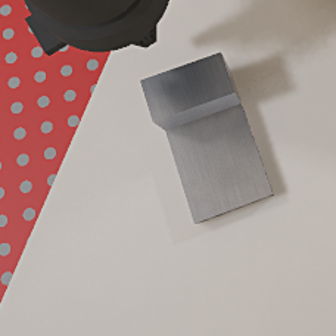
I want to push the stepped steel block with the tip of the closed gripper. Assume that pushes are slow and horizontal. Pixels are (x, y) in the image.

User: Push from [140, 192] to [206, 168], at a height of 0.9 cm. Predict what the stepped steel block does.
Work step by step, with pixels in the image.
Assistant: In the image, it goes mostly right.
The center of mass is at [204, 121].
The push's line passes below the center of mass.
Pushing right, below the center of mass, turns it counterclockwise.
Answer: It slides, and turns counterclockwise by about 20° (seen from above).
